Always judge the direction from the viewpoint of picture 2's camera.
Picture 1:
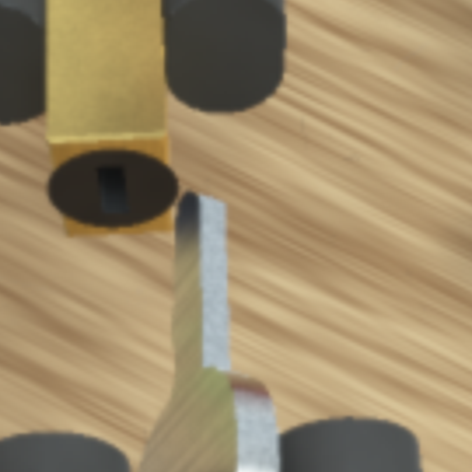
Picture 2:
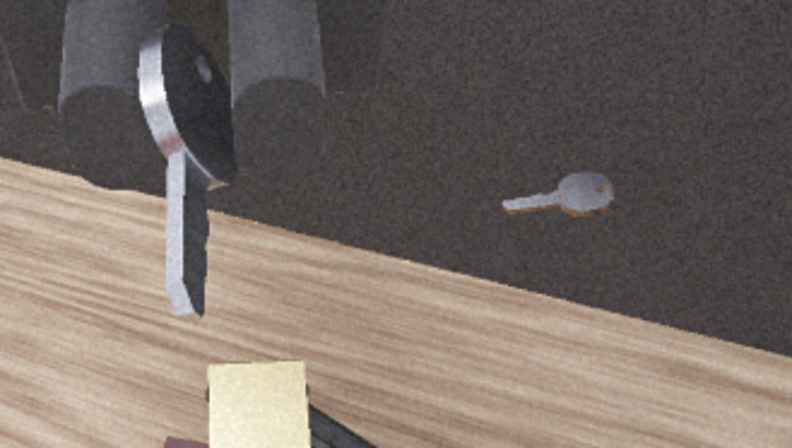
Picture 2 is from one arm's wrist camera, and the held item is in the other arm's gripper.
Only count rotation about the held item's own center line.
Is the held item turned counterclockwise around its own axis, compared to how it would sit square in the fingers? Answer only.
yes
